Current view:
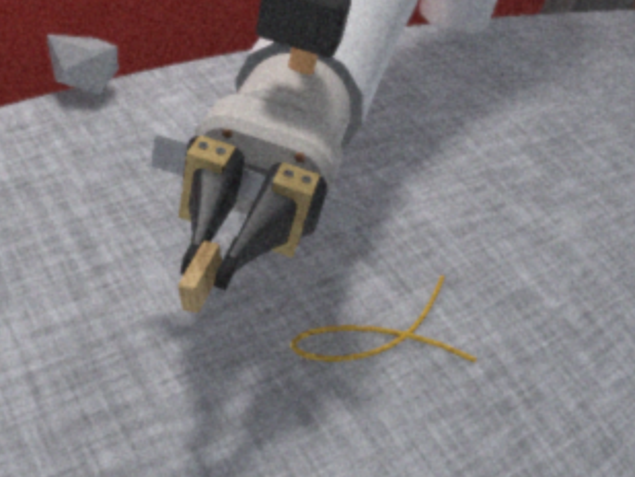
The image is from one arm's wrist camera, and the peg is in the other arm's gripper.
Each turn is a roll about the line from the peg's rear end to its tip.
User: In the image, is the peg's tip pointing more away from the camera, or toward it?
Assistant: toward

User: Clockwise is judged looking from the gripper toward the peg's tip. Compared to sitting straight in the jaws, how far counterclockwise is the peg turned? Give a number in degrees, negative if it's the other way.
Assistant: -16

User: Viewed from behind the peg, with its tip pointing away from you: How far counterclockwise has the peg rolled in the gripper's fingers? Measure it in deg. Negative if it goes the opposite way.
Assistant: -16

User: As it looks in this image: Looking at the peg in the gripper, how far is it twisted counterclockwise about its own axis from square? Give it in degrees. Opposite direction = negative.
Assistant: 16
